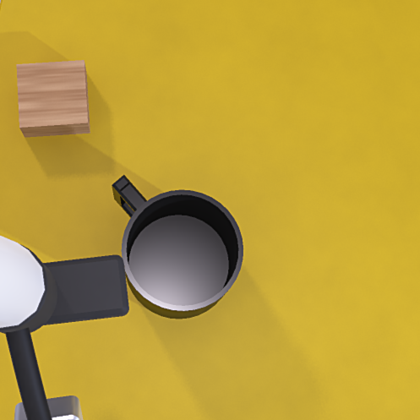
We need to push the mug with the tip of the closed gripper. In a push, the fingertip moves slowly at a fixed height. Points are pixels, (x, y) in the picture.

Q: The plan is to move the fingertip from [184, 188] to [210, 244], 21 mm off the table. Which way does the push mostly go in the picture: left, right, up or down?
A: down

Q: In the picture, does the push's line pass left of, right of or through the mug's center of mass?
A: Right of it

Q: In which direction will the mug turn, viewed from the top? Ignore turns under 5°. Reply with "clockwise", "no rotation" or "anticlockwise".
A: clockwise
